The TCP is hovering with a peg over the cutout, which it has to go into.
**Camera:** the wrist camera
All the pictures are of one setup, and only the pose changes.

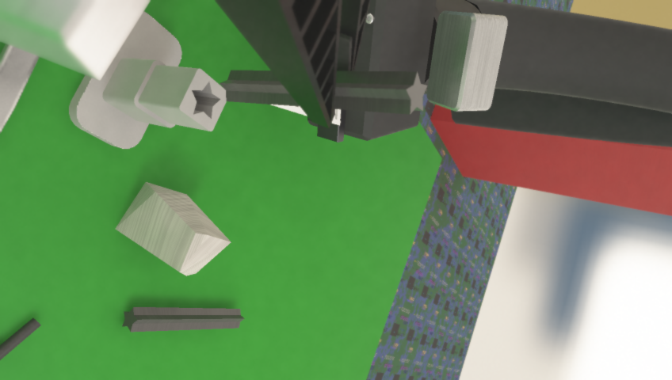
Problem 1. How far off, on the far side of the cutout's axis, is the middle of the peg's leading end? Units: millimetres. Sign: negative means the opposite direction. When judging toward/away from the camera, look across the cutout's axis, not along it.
3.9
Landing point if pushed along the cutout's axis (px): (213, 84)
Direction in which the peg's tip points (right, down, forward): [-0.78, -0.16, 0.61]

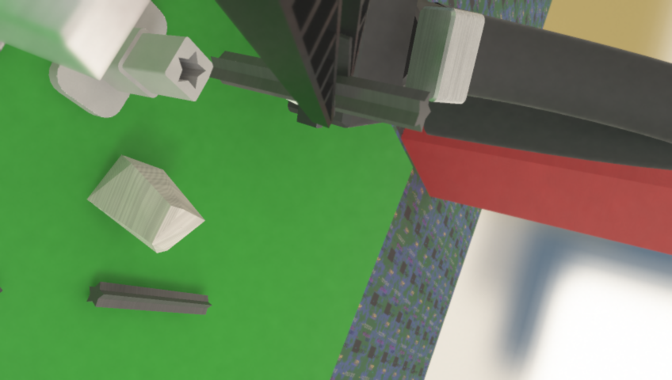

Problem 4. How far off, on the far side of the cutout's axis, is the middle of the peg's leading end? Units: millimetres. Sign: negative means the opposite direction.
-4.7
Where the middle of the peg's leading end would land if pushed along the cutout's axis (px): (183, 62)
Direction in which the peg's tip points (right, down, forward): [-0.85, -0.28, 0.45]

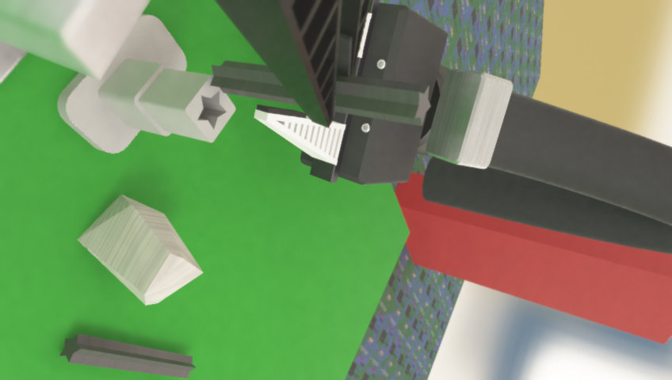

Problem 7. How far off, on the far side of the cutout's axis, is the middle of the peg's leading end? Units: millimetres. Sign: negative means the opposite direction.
1.8
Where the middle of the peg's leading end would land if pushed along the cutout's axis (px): (219, 76)
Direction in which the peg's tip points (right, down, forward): [-0.85, -0.22, 0.48]

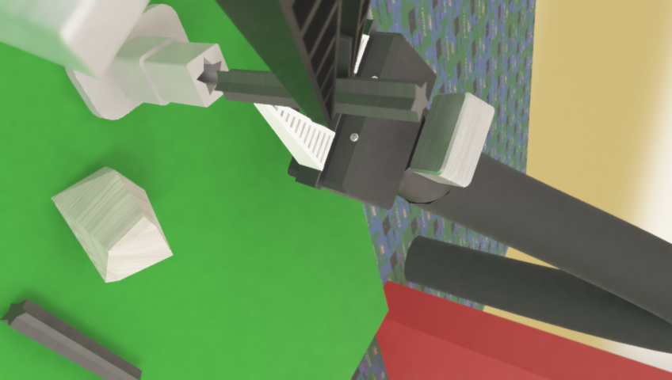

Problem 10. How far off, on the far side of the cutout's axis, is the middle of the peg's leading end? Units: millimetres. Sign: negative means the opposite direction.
-3.5
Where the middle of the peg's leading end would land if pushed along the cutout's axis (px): (205, 81)
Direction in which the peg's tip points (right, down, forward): [-0.82, -0.18, 0.54]

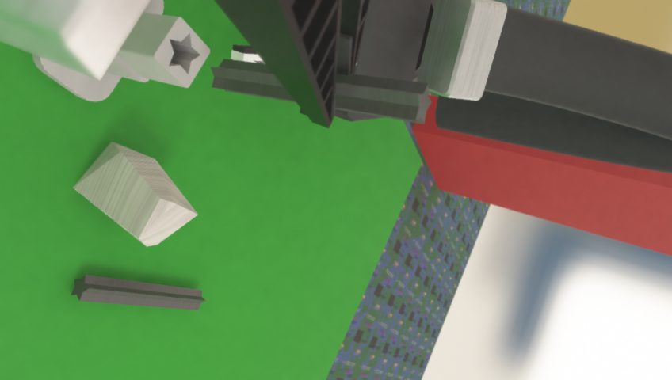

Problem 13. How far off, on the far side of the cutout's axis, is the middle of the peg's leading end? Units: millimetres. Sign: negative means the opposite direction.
10.1
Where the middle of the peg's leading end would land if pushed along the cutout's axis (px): (200, 71)
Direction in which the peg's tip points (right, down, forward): [-0.85, -0.22, 0.48]

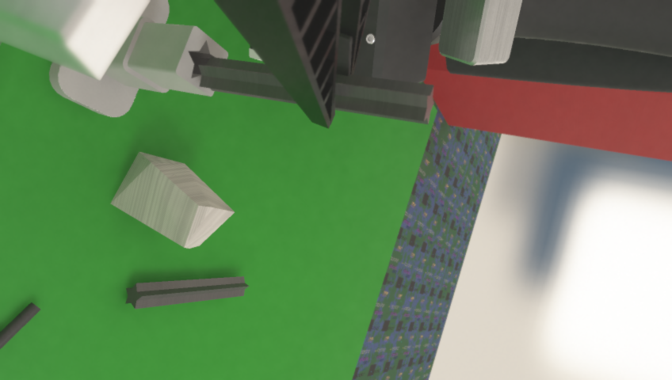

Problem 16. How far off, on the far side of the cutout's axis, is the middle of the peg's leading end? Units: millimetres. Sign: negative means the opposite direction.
1.7
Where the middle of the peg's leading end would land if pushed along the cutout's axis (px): (205, 74)
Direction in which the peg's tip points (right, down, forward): [-0.92, -0.20, 0.35]

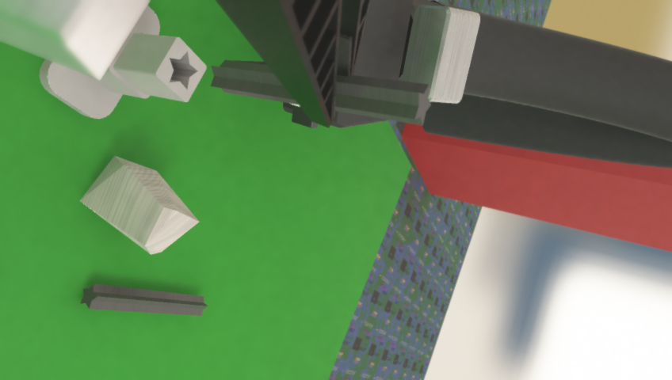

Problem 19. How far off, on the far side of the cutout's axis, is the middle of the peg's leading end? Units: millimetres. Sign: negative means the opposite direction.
0.0
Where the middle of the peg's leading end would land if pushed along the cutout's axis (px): (182, 70)
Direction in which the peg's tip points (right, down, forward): [-0.85, -0.22, 0.48]
